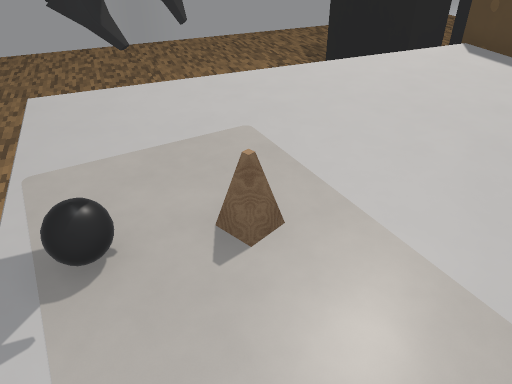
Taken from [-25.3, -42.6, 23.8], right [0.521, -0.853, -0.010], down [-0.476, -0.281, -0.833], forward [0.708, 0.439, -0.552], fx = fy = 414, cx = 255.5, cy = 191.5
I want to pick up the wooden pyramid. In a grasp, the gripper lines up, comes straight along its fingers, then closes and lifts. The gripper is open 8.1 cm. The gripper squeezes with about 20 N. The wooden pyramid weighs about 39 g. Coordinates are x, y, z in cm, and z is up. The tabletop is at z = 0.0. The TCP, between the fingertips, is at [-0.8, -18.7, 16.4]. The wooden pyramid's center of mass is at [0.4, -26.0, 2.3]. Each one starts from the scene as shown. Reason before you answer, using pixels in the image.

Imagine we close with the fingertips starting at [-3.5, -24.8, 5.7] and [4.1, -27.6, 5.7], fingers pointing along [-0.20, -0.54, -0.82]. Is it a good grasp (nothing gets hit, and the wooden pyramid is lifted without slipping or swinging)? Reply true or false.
Open fingertips: [210, 188] and [285, 157]
Their height above the table: 5.7 cm
Way in: clear.
The fingers overlap it by 1.6 cm from their tips.
Width at the pads: 1.7 cm
Once gripped, the pads press on it about 15° from head-on.
Weight: about 39 g
Center of mass: [249, 204]
The pads can hold that.
Answer: true

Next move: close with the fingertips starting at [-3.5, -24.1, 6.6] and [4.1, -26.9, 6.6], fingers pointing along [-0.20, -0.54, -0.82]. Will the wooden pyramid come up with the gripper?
Open fingertips: [201, 176] and [278, 146]
Their height above the table: 6.6 cm
Way in: clear.
The fingers overlap it by 0.5 cm from their tips.
Width at the pads: 1.2 cm
Once gripped, the pads press on it about 20° from head-on.
Weight: about 39 g
Center of mass: [249, 204]
The pads can hold that.
Answer: Yes
